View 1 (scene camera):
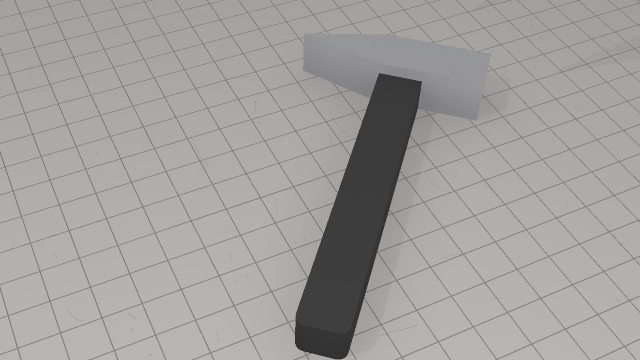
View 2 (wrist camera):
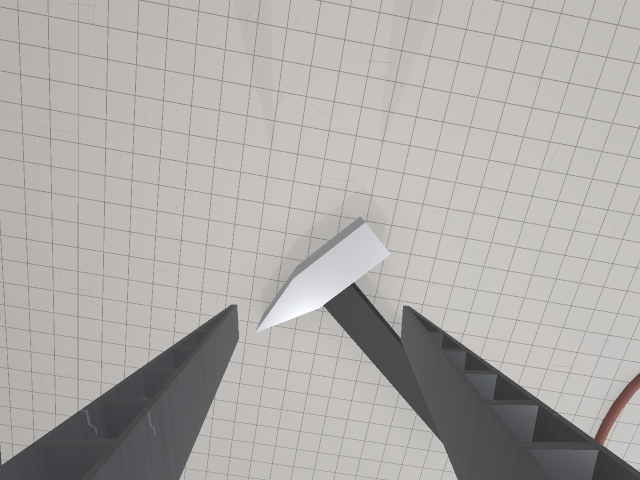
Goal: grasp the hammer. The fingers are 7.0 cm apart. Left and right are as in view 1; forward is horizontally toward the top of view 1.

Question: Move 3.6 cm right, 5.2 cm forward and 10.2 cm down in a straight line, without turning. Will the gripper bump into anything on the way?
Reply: No
